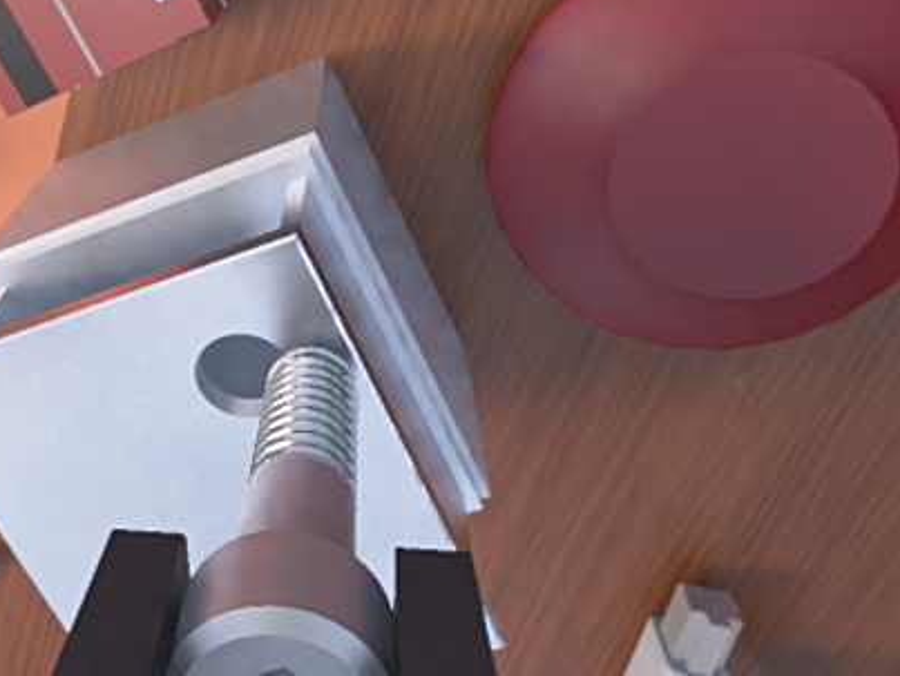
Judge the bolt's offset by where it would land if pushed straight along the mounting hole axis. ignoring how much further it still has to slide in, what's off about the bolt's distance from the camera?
it's too close
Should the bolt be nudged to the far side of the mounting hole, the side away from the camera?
Yes
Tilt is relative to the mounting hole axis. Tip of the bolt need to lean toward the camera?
Yes
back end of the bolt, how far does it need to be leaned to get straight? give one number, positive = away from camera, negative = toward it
+7°
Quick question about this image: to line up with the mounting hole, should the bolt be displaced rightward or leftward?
It should be displaced leftward.
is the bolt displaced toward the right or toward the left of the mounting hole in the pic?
toward the right
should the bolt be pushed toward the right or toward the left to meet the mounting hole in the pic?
toward the left
